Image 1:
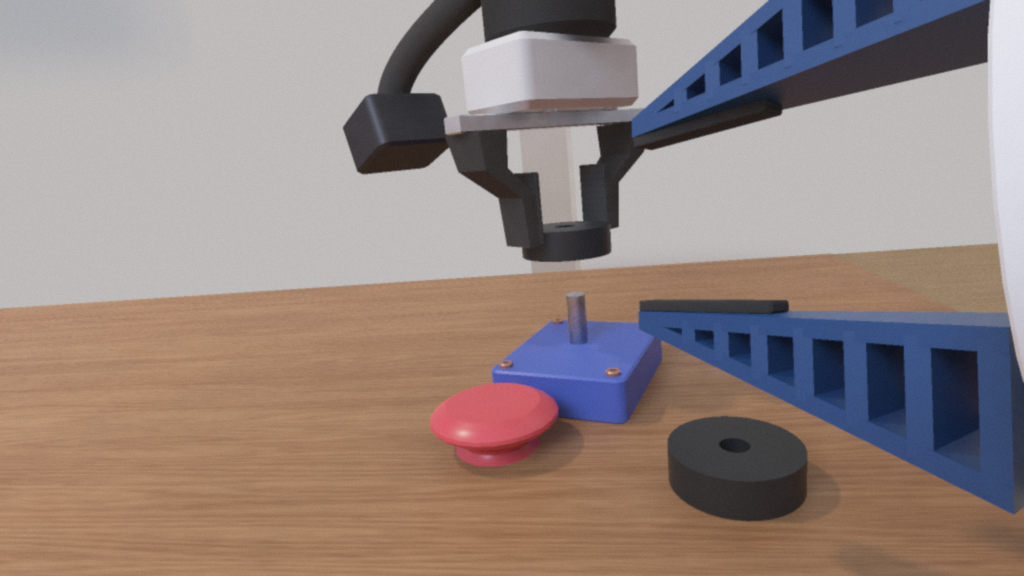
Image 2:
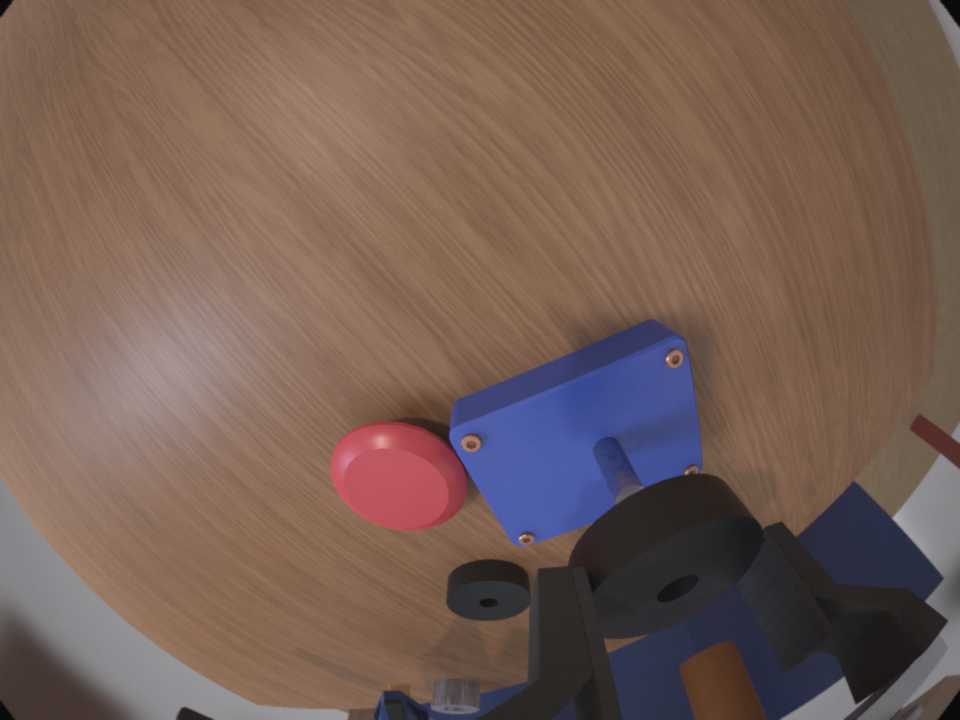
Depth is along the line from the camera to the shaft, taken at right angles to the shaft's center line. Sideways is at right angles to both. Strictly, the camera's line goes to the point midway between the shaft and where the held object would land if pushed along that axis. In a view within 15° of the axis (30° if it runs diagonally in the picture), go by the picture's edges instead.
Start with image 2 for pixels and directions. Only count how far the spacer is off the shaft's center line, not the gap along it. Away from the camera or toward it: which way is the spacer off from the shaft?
toward
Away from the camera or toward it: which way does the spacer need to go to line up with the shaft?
away
